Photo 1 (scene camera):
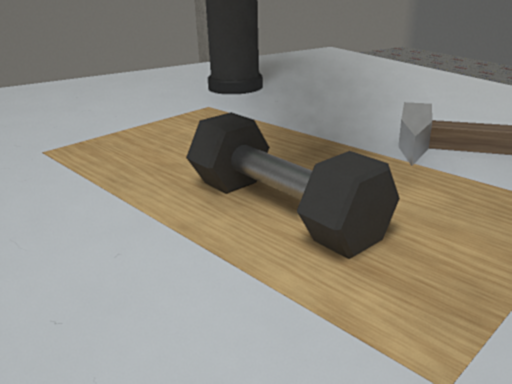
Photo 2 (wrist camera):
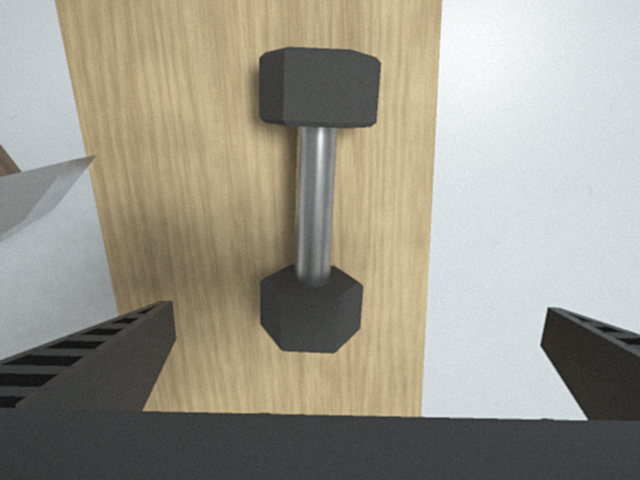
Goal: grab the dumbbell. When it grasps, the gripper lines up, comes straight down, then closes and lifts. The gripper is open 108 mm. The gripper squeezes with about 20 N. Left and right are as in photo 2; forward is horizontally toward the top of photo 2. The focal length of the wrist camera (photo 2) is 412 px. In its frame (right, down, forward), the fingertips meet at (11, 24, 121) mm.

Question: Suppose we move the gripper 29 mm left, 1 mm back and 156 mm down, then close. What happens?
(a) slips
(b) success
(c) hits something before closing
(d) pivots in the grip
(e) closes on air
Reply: b
